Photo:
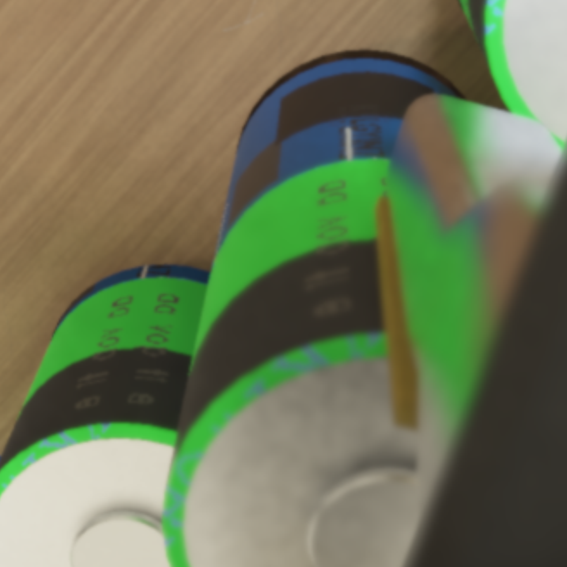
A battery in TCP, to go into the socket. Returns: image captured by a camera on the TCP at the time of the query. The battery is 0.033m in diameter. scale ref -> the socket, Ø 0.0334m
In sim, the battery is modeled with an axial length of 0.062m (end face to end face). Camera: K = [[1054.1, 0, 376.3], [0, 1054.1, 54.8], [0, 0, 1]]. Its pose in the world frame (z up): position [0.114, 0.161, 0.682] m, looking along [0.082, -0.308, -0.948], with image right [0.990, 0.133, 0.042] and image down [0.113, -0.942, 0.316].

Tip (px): (362, 178)
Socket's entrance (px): (362, 169)
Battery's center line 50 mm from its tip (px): (379, 432)
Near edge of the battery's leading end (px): (354, 58)
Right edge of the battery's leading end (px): (489, 169)
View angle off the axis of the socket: 25°
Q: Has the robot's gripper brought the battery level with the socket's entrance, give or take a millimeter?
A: No
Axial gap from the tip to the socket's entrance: 3.1 mm
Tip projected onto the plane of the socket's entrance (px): (361, 168)
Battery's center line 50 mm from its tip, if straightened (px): (379, 433)
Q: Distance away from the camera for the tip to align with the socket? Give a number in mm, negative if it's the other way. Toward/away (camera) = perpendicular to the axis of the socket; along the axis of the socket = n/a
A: +0.2
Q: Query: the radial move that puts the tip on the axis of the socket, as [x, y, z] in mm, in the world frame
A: [0.1, -0.1, 0.0]
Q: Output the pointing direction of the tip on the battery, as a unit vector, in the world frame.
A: [0.00, 0.00, -1.00]
